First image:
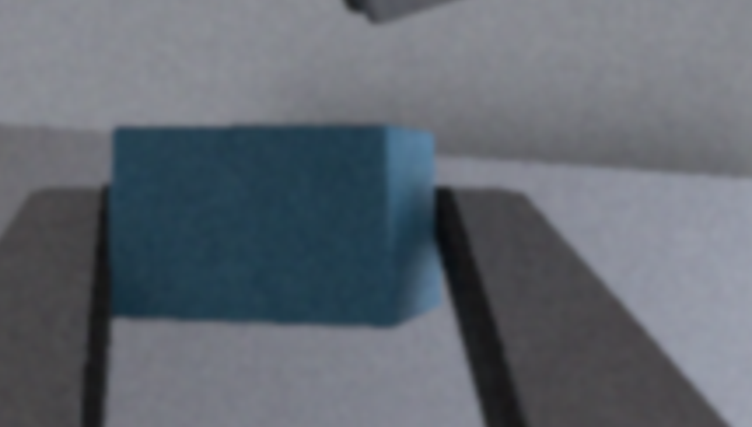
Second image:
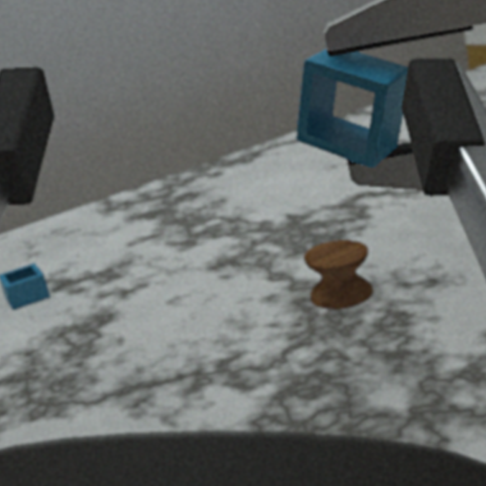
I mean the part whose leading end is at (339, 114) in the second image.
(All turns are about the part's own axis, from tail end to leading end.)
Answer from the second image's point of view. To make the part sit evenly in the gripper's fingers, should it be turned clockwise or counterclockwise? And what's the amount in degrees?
18.9° counterclockwise
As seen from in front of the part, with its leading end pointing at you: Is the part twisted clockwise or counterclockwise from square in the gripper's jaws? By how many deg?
18.9° clockwise
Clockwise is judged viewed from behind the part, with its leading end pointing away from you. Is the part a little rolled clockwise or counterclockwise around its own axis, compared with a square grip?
Counterclockwise
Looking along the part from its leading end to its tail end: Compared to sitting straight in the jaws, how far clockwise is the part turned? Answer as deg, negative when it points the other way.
18.9
